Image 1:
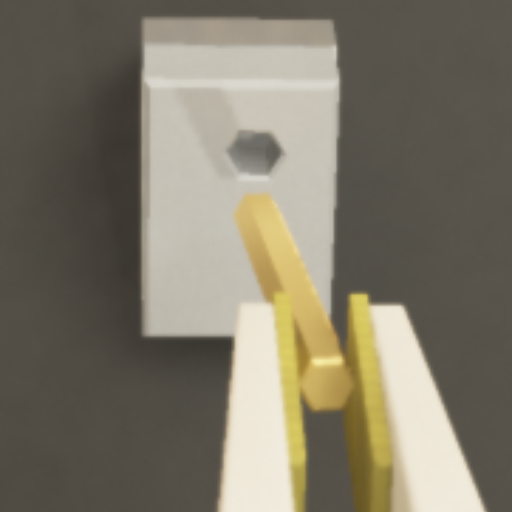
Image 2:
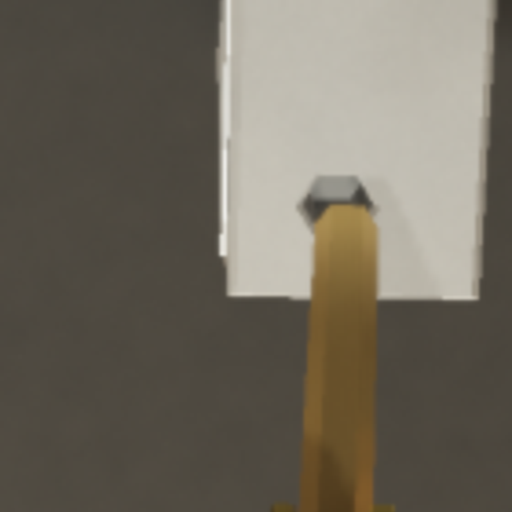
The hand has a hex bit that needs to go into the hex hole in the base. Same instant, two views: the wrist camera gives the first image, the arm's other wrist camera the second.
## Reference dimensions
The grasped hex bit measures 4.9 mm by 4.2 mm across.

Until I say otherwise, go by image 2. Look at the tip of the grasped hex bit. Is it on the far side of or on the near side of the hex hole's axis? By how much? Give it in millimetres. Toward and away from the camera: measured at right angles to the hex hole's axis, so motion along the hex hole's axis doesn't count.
near side, 2.3 mm

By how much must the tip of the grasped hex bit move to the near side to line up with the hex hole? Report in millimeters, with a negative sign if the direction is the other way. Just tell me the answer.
-2.3

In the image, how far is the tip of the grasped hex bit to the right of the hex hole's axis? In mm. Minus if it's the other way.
+0.5

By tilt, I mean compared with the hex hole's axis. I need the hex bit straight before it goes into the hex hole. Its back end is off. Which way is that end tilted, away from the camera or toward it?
Away from the camera.

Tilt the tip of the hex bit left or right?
Left

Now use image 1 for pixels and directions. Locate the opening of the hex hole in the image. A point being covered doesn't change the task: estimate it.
(254, 155)

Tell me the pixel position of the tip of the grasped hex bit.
(256, 213)

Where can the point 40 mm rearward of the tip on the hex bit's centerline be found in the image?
(326, 383)

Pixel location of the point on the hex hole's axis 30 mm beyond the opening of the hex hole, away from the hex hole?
(268, 335)

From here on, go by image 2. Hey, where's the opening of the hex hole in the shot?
(338, 206)

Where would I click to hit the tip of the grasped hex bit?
(346, 223)

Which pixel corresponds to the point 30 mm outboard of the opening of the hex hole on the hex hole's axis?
(371, 422)

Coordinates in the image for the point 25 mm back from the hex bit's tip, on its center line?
(337, 478)

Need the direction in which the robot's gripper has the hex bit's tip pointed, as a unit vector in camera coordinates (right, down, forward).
[0.11, -0.50, 0.86]

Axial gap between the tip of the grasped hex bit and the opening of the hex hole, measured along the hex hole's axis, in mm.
7.0 mm

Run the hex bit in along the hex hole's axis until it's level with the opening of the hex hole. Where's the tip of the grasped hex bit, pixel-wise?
(339, 180)

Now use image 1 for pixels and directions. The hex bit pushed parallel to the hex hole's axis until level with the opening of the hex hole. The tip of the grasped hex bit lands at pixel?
(253, 175)
